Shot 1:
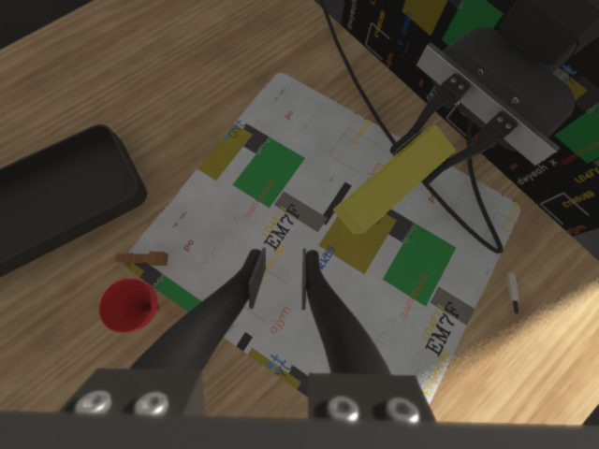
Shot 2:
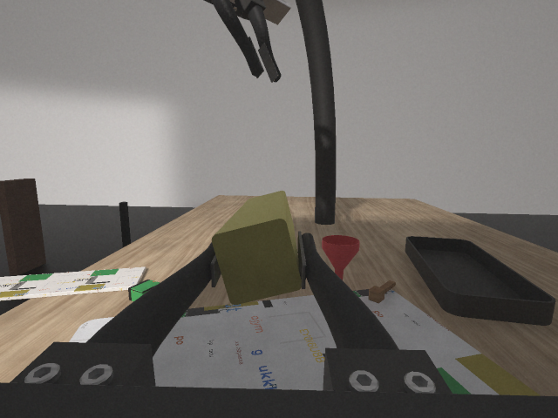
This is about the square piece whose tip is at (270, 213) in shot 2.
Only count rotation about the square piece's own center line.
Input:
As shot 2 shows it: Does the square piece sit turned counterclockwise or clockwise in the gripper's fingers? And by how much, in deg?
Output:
counterclockwise, 15 degrees
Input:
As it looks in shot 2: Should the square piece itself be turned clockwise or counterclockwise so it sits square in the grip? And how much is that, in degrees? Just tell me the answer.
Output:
clockwise, 15 degrees
